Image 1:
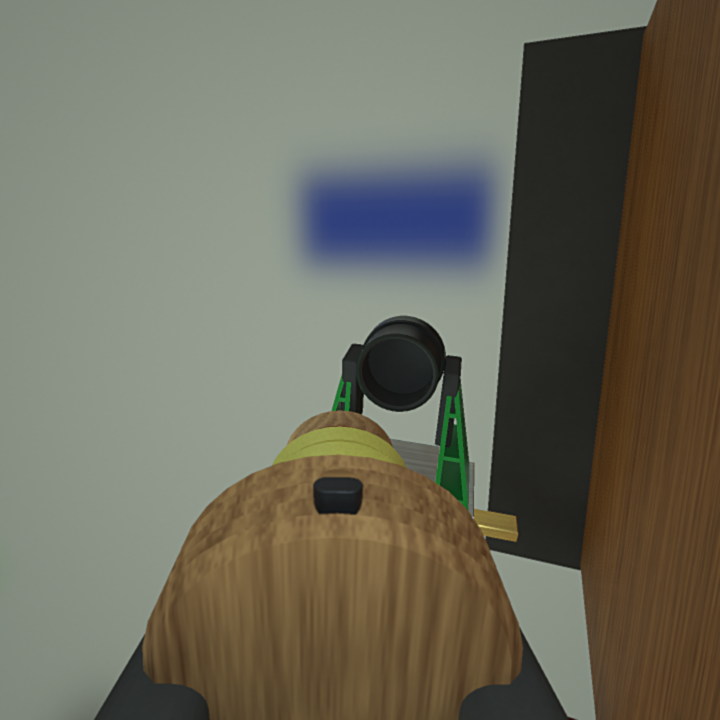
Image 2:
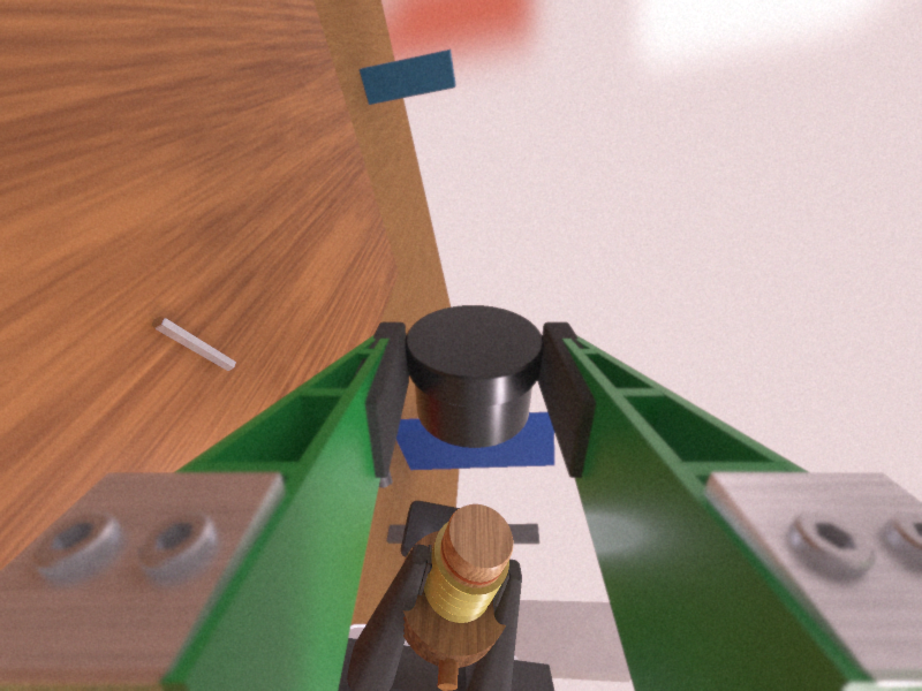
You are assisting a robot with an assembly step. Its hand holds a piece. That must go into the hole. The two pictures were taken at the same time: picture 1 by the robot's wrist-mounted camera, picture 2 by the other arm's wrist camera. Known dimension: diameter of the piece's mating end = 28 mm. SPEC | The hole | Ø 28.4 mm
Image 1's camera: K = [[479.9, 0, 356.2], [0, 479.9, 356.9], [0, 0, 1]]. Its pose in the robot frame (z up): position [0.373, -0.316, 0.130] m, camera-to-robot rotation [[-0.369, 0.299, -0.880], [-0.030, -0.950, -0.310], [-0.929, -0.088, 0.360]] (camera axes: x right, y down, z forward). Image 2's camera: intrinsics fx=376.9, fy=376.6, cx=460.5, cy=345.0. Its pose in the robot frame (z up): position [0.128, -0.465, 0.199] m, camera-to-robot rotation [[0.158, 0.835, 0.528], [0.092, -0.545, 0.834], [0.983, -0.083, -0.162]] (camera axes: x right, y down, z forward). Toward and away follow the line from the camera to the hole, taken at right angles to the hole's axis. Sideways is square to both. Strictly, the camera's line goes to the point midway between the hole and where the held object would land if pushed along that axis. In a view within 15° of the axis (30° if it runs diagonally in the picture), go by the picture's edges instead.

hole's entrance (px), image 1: [396, 374]
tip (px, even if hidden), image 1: [339, 457]
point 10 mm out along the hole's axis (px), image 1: [392, 383]
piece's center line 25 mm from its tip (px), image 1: [338, 521]
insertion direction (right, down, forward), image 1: [0.22, -0.31, 0.92]
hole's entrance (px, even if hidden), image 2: [472, 405]
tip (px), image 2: [481, 533]
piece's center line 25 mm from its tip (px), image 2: [466, 564]
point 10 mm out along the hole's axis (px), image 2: [472, 430]
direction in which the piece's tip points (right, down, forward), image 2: [0.24, -0.81, -0.53]
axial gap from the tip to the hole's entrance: 0.072 m
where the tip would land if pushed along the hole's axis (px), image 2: [487, 400]
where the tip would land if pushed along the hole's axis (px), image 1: [385, 366]
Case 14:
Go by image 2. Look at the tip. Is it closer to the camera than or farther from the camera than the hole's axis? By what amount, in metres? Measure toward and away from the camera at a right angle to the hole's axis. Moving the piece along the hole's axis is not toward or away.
0.003 m farther
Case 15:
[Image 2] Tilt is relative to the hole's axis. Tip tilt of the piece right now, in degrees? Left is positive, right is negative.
-13.9°
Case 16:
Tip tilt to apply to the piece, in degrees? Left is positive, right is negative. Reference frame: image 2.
+13.9°
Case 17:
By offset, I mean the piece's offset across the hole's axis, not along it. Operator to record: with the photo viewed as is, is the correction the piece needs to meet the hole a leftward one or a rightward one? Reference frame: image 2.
Leftward
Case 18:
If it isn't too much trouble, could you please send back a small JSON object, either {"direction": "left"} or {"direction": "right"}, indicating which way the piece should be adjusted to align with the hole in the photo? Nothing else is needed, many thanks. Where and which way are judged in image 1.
{"direction": "right"}
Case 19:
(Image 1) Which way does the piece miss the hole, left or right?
left
